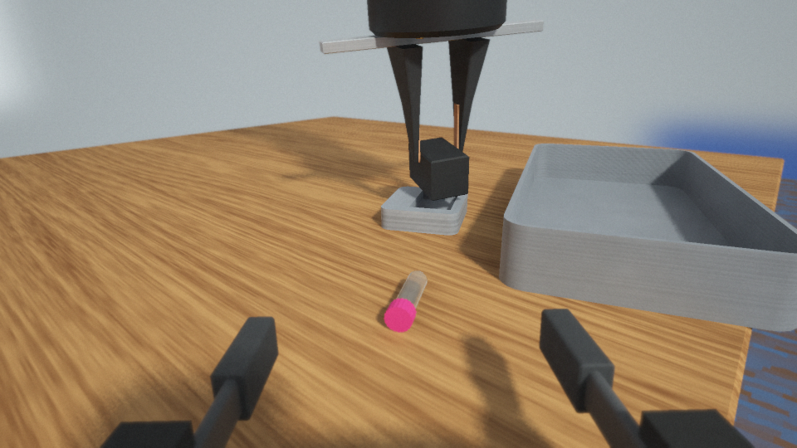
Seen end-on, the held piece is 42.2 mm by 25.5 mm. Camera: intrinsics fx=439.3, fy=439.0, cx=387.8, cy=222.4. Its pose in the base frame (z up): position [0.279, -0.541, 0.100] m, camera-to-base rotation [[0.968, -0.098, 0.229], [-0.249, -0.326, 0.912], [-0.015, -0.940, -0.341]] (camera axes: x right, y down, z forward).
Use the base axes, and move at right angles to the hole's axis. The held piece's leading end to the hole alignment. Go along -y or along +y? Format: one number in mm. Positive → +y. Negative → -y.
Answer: -5.6
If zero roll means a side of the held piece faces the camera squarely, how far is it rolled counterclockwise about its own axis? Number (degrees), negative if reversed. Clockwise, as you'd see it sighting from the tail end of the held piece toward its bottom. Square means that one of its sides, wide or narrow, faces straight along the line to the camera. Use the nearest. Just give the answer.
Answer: +22
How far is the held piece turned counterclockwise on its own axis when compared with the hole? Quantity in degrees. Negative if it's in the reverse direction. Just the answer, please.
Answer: +33
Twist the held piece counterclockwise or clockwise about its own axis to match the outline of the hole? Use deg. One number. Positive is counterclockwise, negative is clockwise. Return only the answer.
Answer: -33
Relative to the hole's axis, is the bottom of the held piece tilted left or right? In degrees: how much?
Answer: Right, 2°
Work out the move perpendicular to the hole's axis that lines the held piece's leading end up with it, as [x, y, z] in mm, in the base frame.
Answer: [-3.1, -5.6, 0.0]
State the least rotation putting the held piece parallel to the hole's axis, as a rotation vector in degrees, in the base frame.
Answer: [-8, 5, 0]
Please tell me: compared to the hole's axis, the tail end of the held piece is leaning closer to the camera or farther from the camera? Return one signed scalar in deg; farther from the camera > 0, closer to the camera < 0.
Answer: -9
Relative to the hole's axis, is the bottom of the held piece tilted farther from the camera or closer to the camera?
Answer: Farther
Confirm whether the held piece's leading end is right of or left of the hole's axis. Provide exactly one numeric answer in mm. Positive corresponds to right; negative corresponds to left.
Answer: +0.9
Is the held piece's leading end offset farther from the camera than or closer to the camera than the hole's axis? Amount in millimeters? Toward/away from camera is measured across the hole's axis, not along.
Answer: Unclear from this view: probably between 0.0 mm and 11.0 mm farther. A closer look or another angle would help.
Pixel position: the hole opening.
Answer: (435, 198)
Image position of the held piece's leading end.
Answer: (437, 186)
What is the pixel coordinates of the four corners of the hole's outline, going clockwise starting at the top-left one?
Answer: (423, 189), (460, 191), (450, 210), (409, 206)
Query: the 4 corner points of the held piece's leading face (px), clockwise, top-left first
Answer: (411, 178), (442, 172), (466, 194), (432, 200)
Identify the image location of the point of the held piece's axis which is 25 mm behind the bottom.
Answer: (437, 151)
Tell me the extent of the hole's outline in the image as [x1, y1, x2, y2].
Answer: [409, 189, 460, 210]
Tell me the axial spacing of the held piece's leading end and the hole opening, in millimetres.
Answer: 7.3 mm
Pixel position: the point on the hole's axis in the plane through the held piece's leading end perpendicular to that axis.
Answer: (436, 188)
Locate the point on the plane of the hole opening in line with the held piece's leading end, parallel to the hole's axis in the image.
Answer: (437, 196)
